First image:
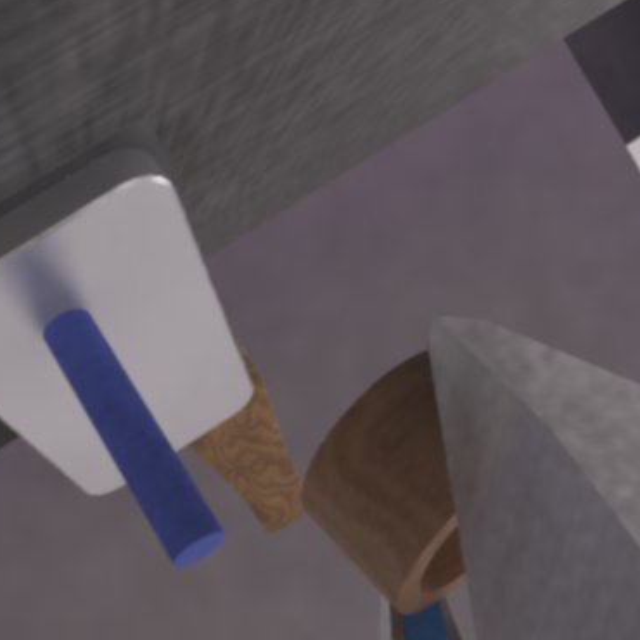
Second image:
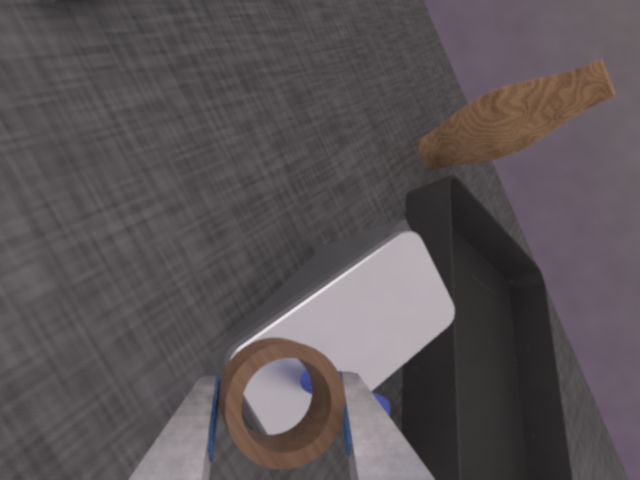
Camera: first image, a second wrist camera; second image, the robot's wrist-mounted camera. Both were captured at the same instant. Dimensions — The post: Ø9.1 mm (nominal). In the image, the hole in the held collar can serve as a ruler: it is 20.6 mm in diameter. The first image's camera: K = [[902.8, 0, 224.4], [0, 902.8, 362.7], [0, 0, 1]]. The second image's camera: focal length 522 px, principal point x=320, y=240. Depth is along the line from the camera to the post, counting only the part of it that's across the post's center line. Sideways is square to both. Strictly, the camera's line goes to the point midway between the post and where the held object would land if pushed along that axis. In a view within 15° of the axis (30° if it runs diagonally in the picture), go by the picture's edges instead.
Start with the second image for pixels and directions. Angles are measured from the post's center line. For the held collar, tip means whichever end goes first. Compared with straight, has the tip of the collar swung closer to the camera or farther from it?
farther

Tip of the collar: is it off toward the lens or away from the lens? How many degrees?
Away from the lens, 10°

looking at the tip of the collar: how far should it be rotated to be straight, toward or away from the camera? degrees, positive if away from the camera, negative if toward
-10°

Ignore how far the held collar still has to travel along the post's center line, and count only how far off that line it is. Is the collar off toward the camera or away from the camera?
toward the camera
